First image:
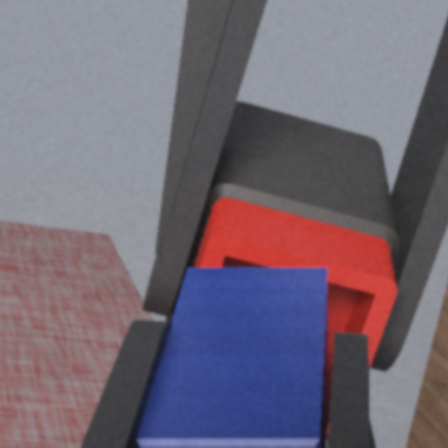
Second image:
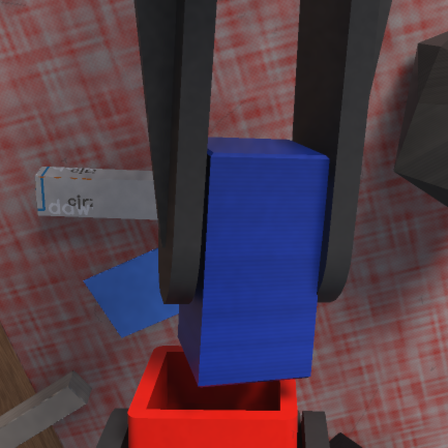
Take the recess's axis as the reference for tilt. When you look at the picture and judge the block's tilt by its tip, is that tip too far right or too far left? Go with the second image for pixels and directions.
The tip is too far left.
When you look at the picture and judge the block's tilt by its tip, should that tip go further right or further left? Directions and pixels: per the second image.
The tip should go further right.
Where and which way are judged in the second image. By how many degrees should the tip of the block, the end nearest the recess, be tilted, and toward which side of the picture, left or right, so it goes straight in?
3° to the right
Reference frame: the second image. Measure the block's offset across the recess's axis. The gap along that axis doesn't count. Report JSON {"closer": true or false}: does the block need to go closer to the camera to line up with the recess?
{"closer": false}
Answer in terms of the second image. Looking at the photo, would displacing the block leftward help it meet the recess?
Yes
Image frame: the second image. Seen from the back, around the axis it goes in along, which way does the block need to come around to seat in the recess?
Clockwise
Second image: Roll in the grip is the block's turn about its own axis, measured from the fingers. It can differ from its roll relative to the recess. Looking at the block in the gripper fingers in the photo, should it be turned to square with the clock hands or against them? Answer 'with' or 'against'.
with
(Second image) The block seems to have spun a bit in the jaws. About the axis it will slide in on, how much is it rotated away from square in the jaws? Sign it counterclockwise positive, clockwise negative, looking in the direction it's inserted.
4°
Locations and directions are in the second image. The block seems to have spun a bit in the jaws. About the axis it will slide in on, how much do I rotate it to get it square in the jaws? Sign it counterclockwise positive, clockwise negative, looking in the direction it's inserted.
-4°
